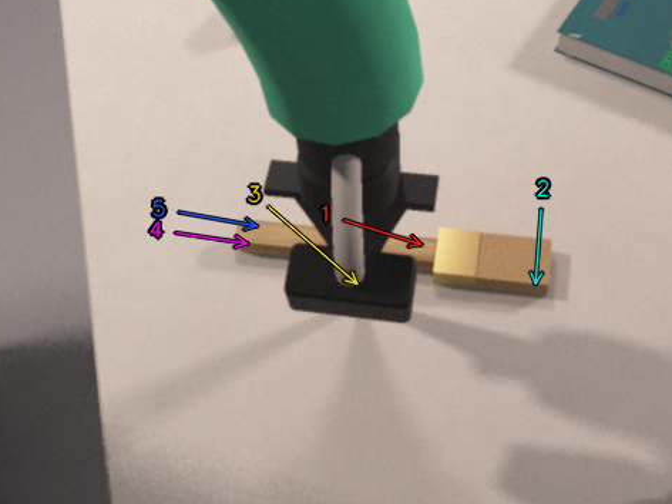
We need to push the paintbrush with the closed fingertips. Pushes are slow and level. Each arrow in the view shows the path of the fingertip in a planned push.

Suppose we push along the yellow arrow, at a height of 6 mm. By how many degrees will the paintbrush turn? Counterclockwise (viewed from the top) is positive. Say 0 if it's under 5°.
24
